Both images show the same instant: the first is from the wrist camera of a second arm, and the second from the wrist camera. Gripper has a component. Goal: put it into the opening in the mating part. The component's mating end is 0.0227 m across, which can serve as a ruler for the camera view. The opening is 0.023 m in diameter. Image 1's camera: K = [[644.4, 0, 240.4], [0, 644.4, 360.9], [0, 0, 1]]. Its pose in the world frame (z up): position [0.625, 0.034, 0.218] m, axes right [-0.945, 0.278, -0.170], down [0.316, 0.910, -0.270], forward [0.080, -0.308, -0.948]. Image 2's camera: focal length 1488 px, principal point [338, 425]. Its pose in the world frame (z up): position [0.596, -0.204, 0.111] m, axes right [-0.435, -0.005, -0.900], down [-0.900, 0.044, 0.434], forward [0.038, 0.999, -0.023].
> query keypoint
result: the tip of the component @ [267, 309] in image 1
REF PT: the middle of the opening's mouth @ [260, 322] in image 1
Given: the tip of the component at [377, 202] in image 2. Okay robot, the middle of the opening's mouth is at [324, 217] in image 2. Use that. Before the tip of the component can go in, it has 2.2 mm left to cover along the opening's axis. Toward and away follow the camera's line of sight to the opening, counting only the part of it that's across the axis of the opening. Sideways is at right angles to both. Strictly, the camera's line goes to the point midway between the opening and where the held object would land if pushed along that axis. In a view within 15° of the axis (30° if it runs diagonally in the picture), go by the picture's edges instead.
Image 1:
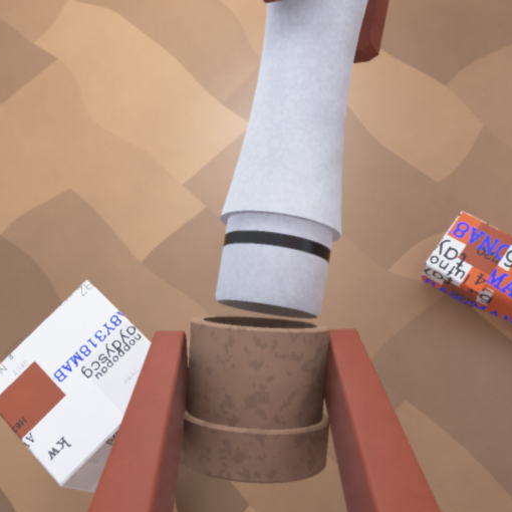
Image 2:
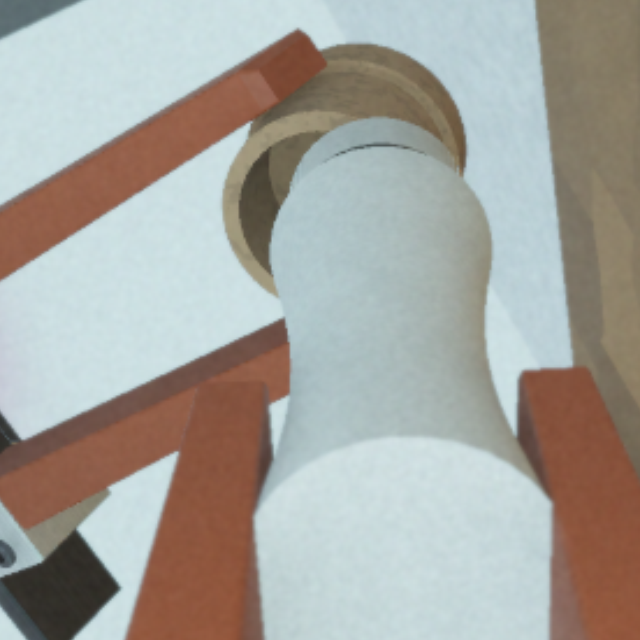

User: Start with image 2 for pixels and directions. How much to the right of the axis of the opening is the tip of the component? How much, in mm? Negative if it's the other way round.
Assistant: +5.2

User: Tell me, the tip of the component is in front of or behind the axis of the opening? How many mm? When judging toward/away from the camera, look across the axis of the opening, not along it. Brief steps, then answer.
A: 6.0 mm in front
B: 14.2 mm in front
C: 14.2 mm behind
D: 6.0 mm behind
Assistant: Image 2: leading end at [377, 202], opening at [324, 217]
Image 1: leading end at [267, 309], opening at [260, 322]
Let g be the gap along the axis, d the offset away from image 2's camera, and s the offset to the right in image 2
s ≈ 5.2 mm
In image 2 it looks -4.8 mm out along the axis: 0.4 g + 0.92 d - 0.03 s = -4.8
In image 1 it looks 2.8 mm out along the axis: 1.0 g - 0.07 d + 0.04 s = 2.8
Solving: g = 2.2 mm, d = -6.0 mm
Answer: A

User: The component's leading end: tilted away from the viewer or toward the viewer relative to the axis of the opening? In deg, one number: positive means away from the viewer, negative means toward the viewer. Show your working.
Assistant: Leading end at [377, 202]
50 mm back along its center line: [390, 380]
If it were straight, that would be at [295, 380]
The difference has a component of 39.4 px toward the viewer
At about 8.99 px/mm, that's 39.4 / 8.99 = 4.4 mm
Its rear end leans asin(4.4 / 50) = 5° that way, so its leading end points away from the viewer
Answer: +5

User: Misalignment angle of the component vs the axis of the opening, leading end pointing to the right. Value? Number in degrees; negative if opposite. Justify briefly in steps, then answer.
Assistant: Leading end at [377, 202]
50 mm back along its center line: [390, 380]
If it were straight, that would be at [295, 380]
The difference has a component of 84.1 px to the right
At about 10.24 px/mm, that's 84.1 / 10.24 = 8.2 mm
Its rear end leans asin(8.2 / 50) = 9° that way, so its leading end points to the left
Answer: -9
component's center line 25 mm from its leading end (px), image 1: [285, 193]
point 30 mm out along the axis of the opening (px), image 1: [270, 168]
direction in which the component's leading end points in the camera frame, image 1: [-0.16, 0.99, -0.01]
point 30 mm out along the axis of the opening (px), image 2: [273, 312]
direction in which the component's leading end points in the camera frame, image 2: [0.00, -0.48, 0.88]
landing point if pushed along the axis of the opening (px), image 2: [380, 196]
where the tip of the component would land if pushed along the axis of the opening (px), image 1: [266, 319]
